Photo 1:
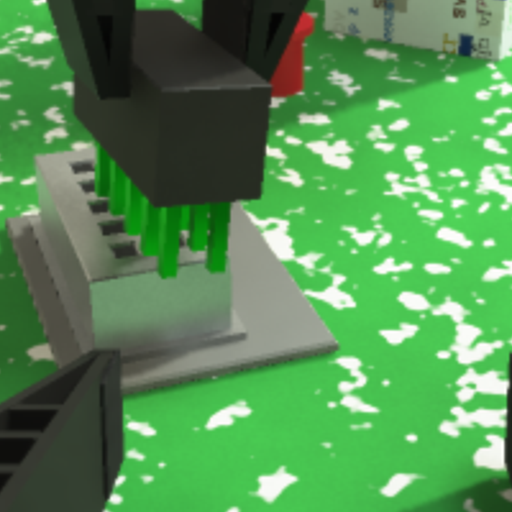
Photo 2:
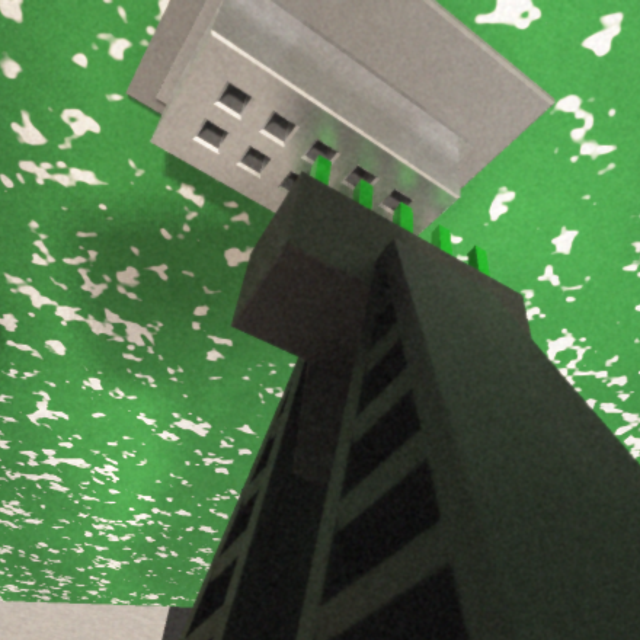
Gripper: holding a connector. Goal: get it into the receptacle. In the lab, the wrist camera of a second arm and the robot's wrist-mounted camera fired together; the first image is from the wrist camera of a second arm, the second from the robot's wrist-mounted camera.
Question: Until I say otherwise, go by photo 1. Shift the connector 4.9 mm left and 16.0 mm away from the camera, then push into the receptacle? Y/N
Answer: No. Tilt the connector's back end 6° left and 5° towards the camera, pivoting on its leading end. Turn it 4° clockwise, as seen from its back end. Then make that move, and push it straight in.

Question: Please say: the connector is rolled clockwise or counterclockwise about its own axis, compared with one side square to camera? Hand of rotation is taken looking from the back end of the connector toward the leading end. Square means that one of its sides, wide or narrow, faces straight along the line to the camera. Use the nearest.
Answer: counterclockwise
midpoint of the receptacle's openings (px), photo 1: (125, 202)
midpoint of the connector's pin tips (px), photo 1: (156, 230)
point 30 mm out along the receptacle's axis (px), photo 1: (114, 39)
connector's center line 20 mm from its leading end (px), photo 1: (163, 114)
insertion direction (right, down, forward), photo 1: [-0.01, 0.84, 0.54]
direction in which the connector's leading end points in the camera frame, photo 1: [-0.10, 0.89, 0.44]
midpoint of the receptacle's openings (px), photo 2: (308, 171)
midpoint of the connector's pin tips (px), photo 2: (389, 226)
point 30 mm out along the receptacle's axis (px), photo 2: (283, 304)
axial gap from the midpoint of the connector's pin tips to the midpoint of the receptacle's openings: 3.1 mm
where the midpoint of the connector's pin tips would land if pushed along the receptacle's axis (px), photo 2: (390, 215)
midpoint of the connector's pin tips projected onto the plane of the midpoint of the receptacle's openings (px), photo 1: (157, 246)
